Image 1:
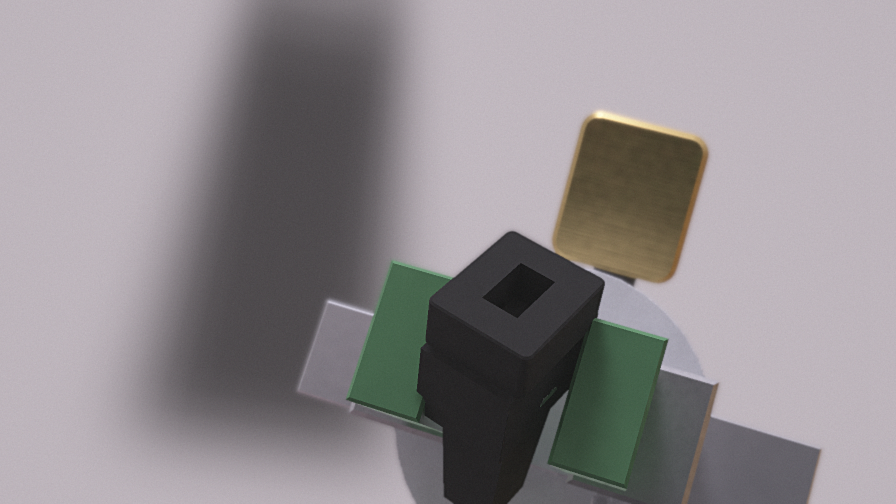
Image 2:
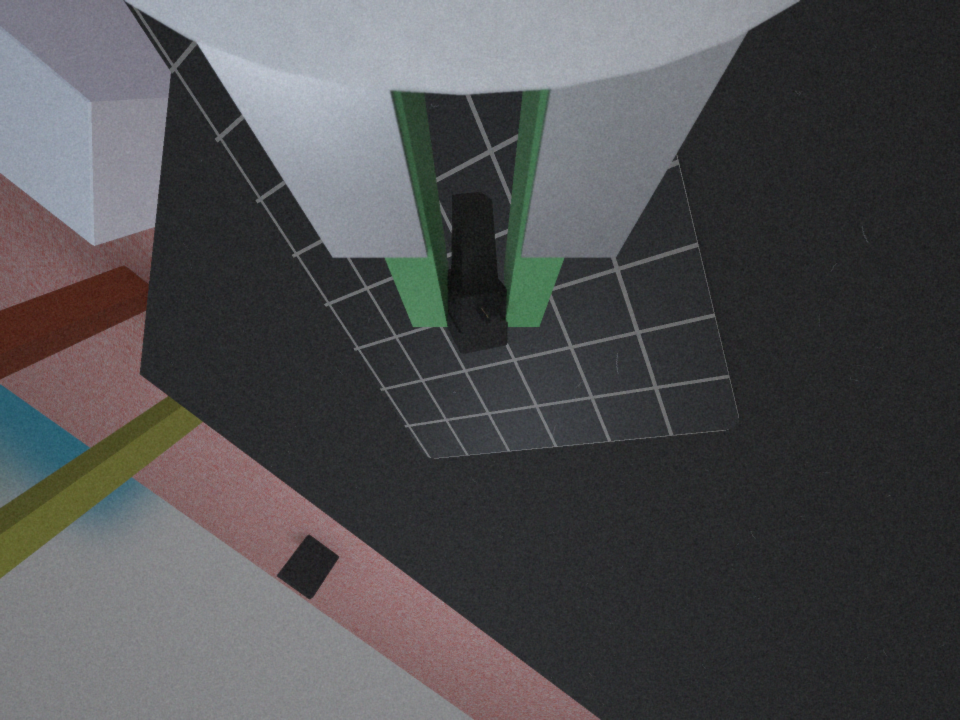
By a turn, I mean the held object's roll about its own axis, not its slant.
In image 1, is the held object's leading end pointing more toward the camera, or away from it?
Toward
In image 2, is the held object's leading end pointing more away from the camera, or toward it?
Away
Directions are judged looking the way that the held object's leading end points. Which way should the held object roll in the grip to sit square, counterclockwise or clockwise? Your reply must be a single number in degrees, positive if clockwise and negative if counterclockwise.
18
